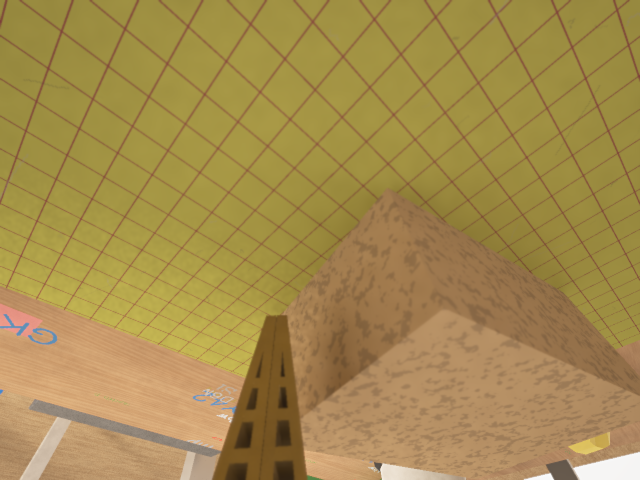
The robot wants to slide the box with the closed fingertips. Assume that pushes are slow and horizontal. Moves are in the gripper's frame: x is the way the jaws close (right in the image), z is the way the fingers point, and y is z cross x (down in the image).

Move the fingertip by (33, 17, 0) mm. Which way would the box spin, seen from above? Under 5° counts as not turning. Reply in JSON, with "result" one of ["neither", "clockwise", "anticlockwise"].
{"result": "neither"}
